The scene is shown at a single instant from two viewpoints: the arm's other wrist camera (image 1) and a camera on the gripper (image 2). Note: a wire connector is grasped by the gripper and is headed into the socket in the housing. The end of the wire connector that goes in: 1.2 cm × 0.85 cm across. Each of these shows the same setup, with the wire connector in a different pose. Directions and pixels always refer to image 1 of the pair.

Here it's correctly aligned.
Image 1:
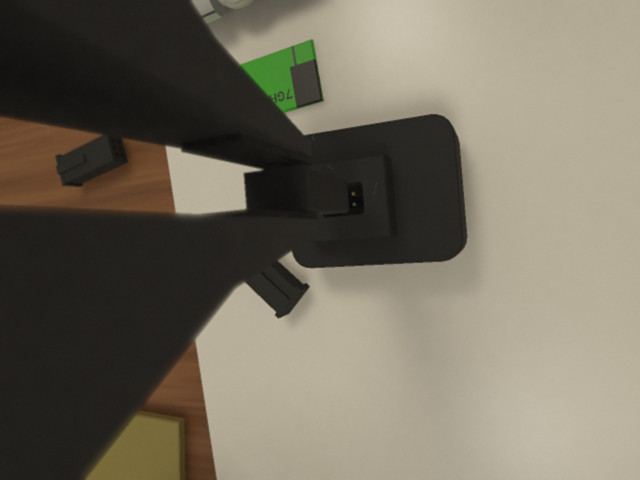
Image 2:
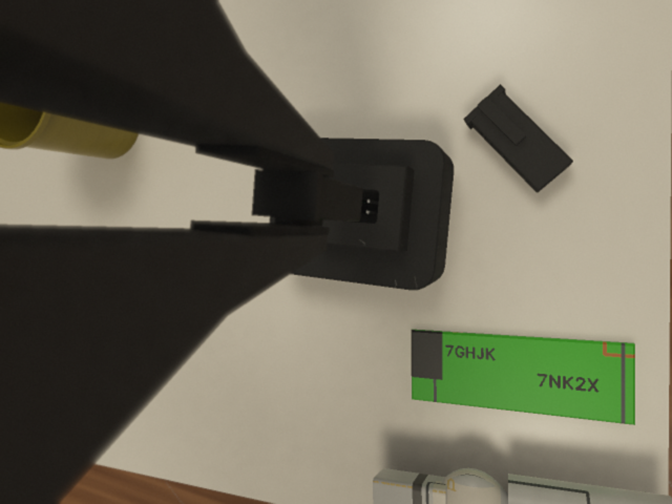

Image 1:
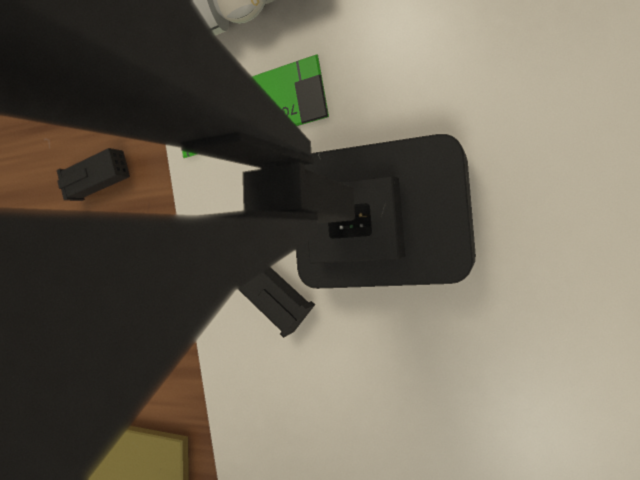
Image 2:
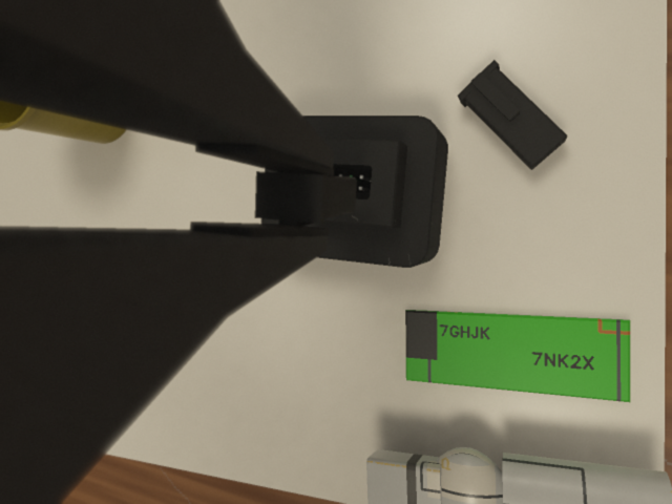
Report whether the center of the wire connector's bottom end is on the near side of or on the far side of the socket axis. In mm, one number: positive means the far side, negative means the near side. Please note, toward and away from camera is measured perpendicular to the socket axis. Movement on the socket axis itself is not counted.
0.9
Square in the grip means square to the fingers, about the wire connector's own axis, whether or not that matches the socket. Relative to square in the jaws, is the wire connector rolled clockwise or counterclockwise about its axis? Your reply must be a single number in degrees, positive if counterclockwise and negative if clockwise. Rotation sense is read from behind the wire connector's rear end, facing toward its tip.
0.2

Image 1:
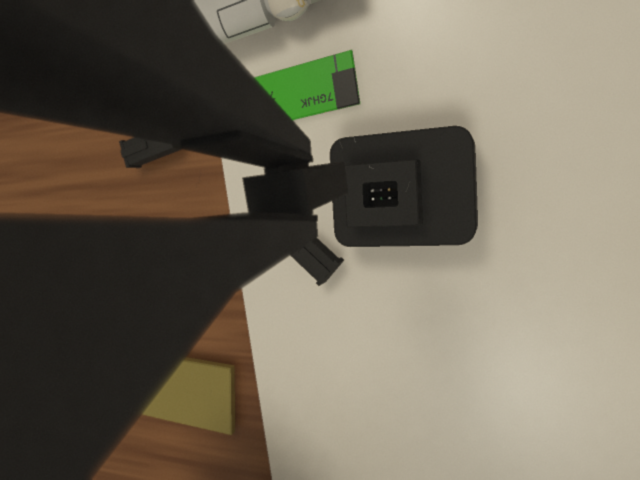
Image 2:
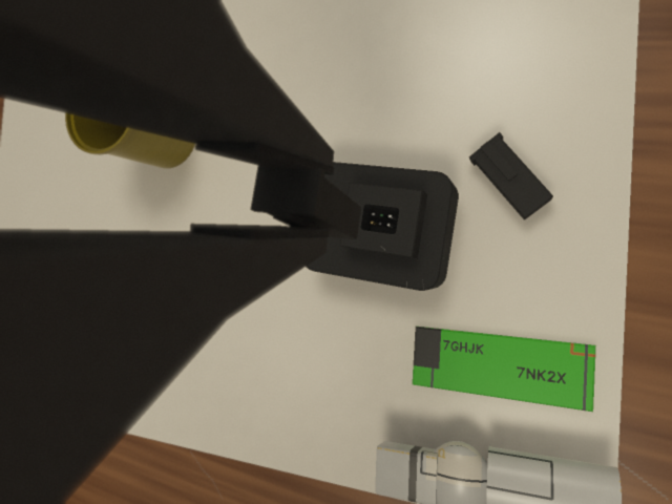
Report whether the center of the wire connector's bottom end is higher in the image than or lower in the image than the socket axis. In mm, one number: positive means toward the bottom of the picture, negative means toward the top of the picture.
-4.7
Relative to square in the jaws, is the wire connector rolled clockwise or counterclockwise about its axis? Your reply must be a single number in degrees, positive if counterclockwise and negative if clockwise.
0.0

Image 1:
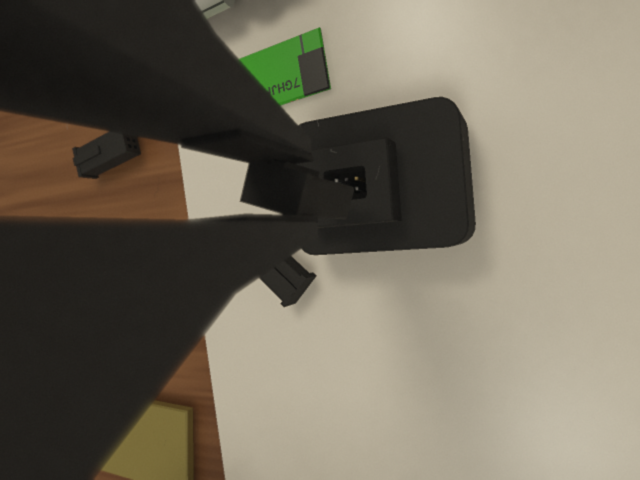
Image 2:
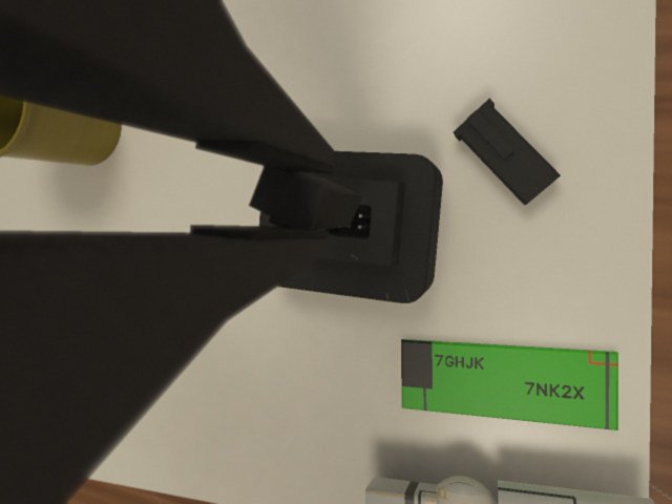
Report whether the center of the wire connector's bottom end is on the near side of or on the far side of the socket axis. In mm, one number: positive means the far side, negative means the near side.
-1.4
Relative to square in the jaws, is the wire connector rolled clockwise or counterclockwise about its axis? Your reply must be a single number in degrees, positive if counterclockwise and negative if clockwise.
-19.7

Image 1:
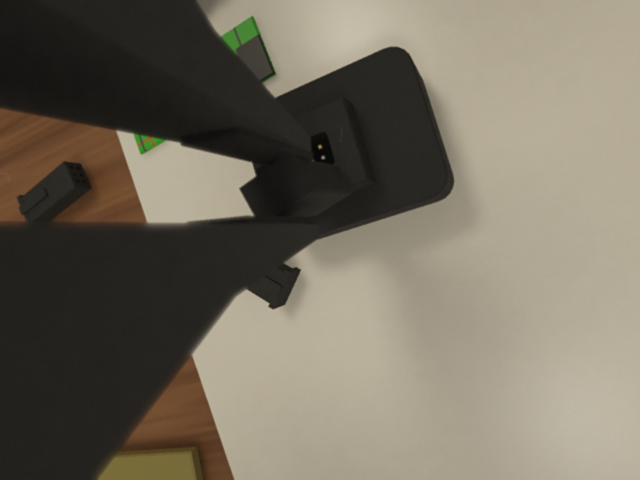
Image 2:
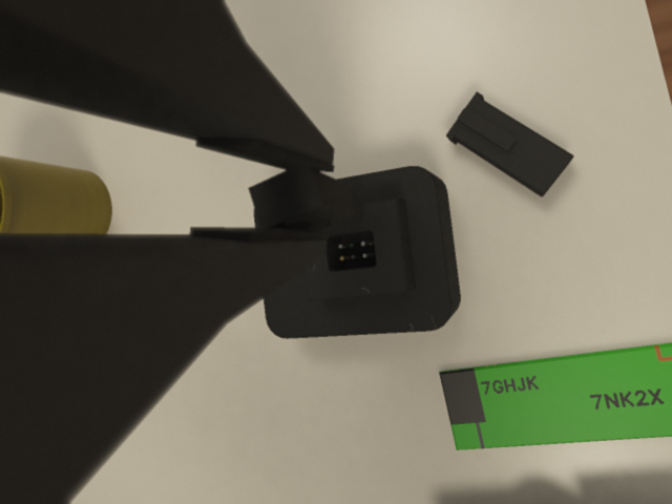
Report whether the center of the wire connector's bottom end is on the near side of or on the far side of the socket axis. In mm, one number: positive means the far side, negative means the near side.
-7.2
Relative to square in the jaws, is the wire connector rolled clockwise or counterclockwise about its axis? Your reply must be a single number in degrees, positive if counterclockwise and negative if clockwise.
25.7

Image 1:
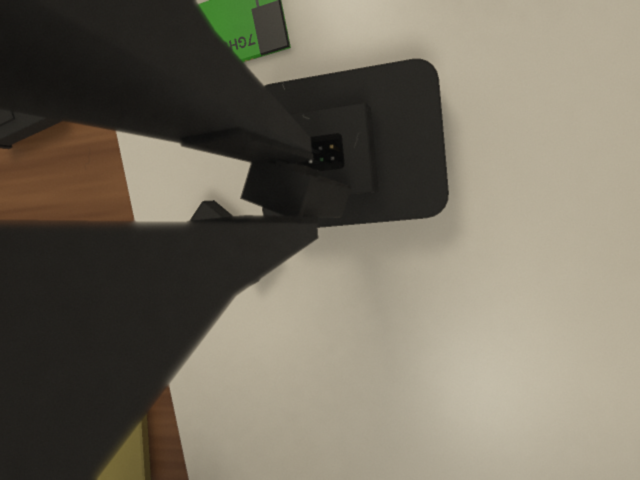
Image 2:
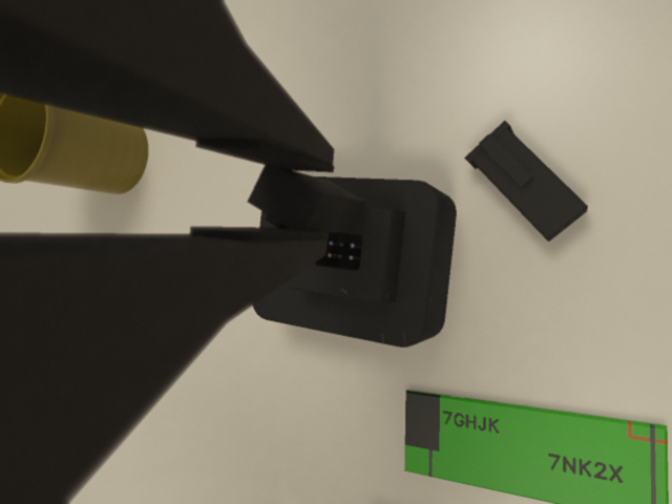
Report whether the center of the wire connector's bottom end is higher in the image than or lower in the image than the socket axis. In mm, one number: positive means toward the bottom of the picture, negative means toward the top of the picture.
10.8
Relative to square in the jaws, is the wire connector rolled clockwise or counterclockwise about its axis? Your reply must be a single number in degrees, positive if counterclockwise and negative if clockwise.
-24.4
